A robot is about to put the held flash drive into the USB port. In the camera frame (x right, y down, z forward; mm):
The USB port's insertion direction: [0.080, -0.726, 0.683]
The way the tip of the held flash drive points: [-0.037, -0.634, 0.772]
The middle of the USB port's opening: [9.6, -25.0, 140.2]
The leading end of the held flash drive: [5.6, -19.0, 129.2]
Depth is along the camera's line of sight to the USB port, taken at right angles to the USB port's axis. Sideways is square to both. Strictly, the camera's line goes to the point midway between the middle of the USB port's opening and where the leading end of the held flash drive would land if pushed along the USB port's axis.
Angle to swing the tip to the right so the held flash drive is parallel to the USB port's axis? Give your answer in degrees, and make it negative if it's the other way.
7
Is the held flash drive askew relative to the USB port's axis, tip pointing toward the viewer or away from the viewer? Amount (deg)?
7° away
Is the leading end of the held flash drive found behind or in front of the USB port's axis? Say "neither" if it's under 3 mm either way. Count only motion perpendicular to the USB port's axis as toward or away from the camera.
In front
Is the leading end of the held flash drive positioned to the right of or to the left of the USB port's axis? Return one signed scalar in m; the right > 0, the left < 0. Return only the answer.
-0.0030
